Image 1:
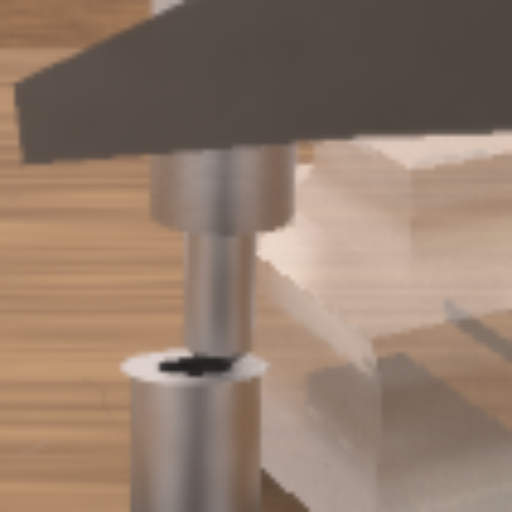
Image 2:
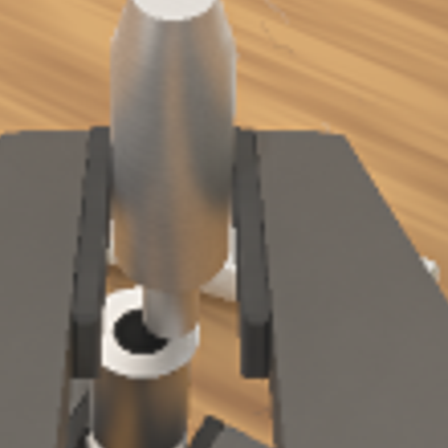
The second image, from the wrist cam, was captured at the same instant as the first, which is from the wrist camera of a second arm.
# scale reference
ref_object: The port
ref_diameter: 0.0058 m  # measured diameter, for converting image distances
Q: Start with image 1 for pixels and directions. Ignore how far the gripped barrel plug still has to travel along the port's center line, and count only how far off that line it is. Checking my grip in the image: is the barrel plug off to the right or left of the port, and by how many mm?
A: Right, 2 mm
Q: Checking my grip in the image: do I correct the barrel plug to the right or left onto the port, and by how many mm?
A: Left, 2 mm
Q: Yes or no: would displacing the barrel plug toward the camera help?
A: Yes
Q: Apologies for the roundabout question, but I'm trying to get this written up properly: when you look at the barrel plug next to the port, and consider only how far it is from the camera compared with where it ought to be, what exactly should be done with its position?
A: Move it closer to the camera
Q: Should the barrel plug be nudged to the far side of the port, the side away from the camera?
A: No
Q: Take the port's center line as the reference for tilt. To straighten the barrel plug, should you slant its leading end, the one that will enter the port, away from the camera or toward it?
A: toward
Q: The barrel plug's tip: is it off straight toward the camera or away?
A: Away, by 7°.
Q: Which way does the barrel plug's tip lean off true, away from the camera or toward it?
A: Away
